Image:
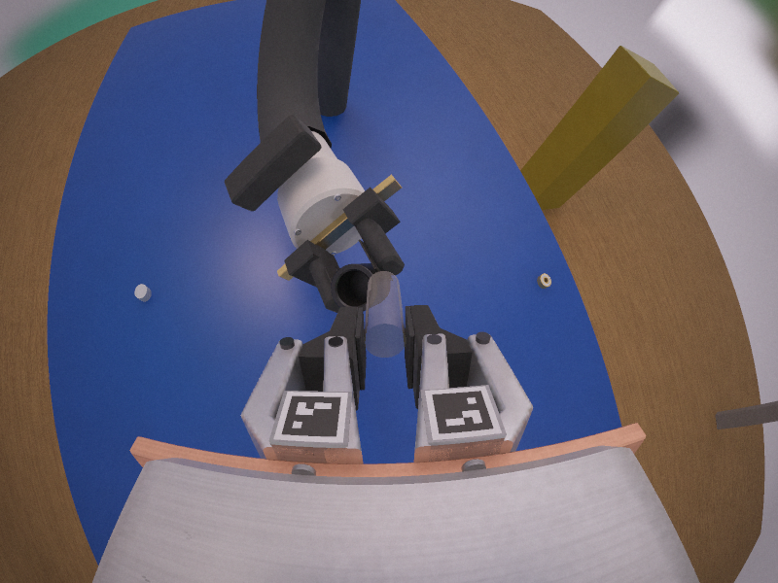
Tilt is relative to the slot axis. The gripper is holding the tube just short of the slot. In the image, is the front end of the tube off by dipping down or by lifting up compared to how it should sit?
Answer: up
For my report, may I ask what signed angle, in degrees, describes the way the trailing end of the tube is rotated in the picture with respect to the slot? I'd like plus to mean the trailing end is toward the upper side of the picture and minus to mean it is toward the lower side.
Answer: -25°
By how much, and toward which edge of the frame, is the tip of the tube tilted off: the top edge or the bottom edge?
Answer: 25° toward the top edge
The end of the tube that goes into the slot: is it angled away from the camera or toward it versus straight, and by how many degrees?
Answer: Away from the camera, 8°
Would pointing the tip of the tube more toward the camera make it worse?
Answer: No
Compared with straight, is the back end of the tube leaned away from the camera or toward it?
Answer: Toward the camera
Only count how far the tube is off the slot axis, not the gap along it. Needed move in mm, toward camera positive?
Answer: -18.0 mm
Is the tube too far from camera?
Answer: No
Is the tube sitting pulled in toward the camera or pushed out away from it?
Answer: Pulled in toward the camera, 18.0 mm.
